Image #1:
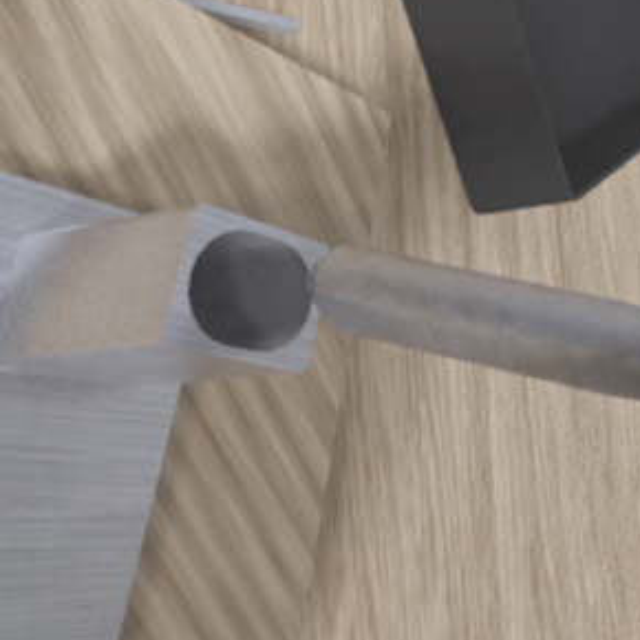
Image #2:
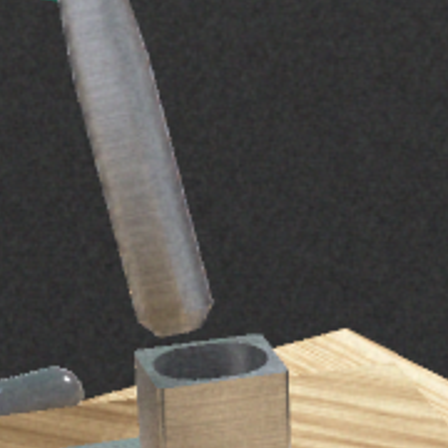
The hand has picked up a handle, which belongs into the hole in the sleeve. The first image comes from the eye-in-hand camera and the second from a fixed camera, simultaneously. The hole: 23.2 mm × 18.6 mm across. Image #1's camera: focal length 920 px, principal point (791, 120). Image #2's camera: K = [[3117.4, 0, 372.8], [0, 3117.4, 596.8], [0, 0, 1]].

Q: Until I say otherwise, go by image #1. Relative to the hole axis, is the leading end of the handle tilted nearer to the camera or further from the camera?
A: Nearer

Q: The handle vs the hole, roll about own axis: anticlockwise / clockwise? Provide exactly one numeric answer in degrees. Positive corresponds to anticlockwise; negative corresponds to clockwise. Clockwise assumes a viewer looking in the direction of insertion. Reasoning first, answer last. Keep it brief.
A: Across its leading end, its midline runs from (311, 297) to (338, 269)
Matched to the hole, that would run from (317, 303) to (332, 264)
So it's rolled about 33° clockwise
So: -33

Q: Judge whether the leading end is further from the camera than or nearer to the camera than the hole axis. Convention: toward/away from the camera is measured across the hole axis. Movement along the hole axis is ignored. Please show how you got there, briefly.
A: Image #1: leading end at (325, 283), hole at (254, 290)
Image #2: leading end at (180, 331), hole at (210, 361)
Let g be the gap along the axis, d the offset away from image #1's camera, and s the offset downward in image #1
s ≈ 0.3 mm
In image #1 it looks 10.0 mm out along the axis: 0.66 g + 0.75 d = 10.0
In image #2 it looks 6.2 mm out along the axis: 0.93 g - 0.2 d + 0.31 s = 6.2
Solving: g = 7.9 mm, d = 6.4 mm
So: Further

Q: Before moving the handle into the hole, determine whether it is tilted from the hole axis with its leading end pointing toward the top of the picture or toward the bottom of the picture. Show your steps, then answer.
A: Leading end at (325, 283)
50 mm back along its center line: (596, 344)
If it were straight, that would be at (588, 248)
The difference has a component of 96.9 px toward the bottom of the picture
At about 6.75 px/mm, that's 96.9 / 6.75 = 14.4 mm
Its tail end leans asin(14.4 / 50) = 17° that way, so its leading end points toward the top of the picture
So: Up

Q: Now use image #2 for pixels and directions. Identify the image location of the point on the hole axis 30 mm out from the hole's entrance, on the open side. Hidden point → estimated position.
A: (202, 217)

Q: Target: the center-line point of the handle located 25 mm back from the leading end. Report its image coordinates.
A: (147, 207)

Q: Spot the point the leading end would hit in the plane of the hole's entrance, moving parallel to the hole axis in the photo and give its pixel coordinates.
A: (182, 368)

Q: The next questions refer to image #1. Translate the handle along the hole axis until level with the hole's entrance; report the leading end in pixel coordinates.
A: (288, 288)

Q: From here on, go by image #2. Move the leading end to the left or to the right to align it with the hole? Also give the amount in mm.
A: 5.6 mm right
